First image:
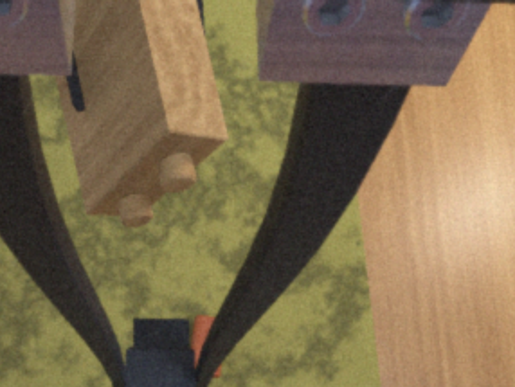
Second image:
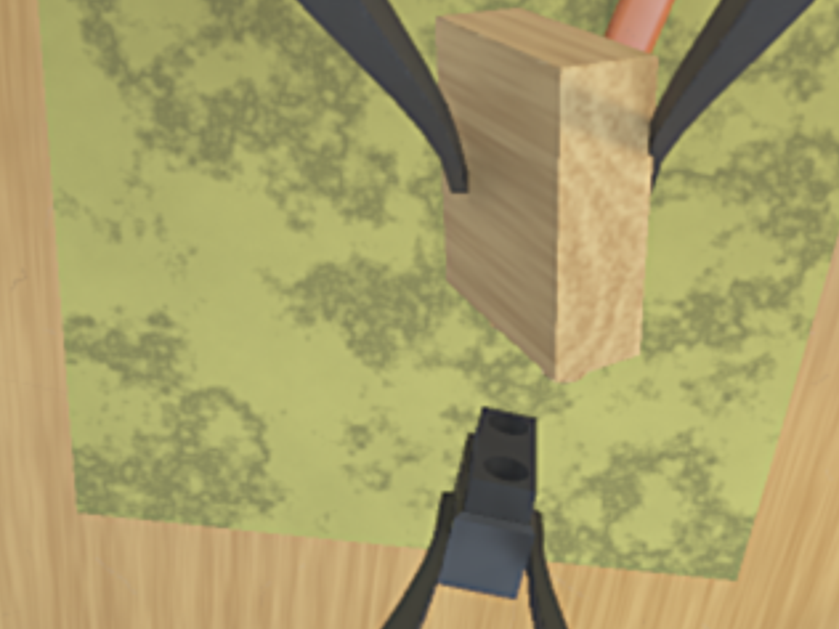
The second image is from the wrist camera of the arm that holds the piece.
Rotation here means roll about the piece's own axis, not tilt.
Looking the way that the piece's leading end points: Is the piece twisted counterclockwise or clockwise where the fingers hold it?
Counterclockwise

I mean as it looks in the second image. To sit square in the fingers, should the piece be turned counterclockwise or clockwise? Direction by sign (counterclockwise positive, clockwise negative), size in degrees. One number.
-32

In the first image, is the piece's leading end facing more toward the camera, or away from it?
Toward

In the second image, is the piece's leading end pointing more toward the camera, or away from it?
Away
